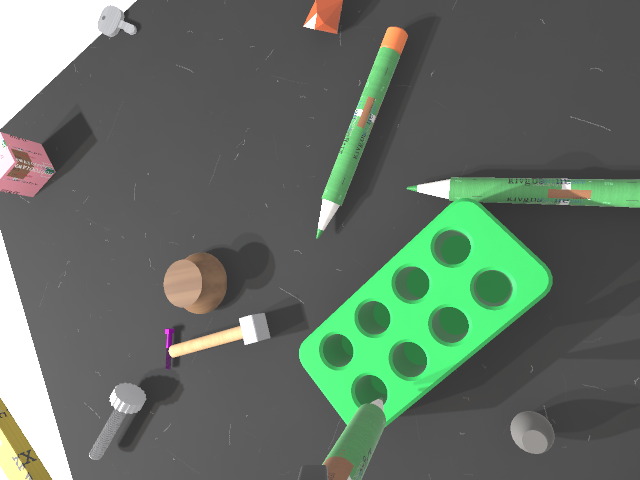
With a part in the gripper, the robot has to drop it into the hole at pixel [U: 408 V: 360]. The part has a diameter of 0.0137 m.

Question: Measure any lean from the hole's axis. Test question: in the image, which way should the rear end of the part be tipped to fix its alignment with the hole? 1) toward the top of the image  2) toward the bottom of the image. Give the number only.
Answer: 1

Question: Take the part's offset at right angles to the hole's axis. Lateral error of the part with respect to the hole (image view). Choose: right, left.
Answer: Left

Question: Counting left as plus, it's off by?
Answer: 12.3 mm

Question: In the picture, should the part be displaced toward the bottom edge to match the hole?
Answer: No

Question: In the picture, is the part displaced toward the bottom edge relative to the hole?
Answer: Yes

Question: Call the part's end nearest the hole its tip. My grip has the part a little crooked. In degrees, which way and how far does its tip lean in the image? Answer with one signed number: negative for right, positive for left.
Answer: 2°

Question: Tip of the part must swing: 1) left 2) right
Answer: 2

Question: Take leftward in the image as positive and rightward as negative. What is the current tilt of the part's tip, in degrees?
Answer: 2°
